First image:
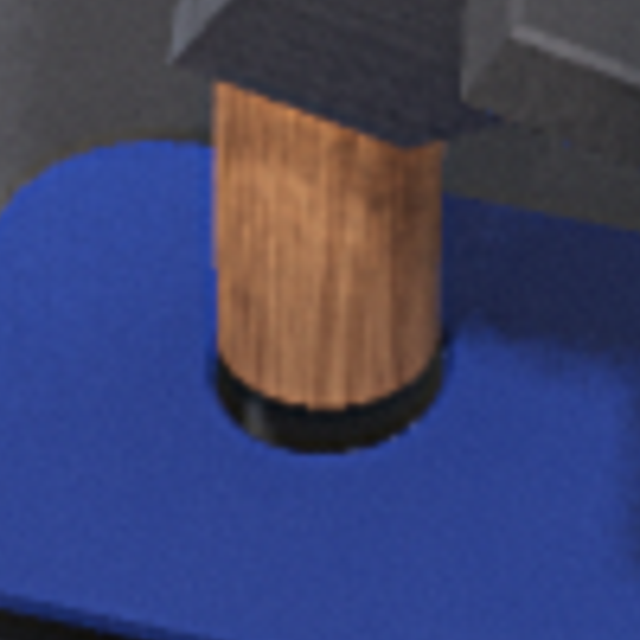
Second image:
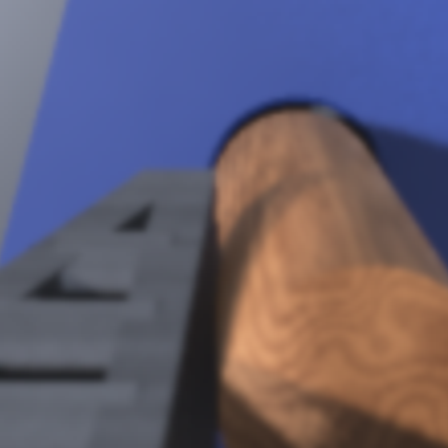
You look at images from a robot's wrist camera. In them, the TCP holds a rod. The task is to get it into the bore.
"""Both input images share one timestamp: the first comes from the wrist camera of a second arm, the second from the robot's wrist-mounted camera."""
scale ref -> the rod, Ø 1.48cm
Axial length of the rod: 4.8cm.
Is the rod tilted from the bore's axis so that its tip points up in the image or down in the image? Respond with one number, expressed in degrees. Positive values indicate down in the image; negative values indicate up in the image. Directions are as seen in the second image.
-3
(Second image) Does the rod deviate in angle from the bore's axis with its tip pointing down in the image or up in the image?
Up
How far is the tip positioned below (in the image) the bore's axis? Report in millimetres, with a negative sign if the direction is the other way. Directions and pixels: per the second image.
0
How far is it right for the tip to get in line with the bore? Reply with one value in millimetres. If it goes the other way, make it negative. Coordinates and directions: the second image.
0
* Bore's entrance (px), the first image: [329, 362]
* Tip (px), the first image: [327, 329]
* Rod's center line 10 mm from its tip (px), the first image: [328, 216]
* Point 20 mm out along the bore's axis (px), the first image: [317, 148]
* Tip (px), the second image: [295, 193]
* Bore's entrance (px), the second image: [297, 186]
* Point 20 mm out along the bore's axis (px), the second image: [297, 233]
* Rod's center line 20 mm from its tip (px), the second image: [315, 254]
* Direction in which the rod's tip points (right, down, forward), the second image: [-0.13, -0.14, 0.98]
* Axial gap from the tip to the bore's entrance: 3 mm
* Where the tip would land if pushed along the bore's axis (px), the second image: [295, 186]
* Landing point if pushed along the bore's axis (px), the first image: [329, 363]
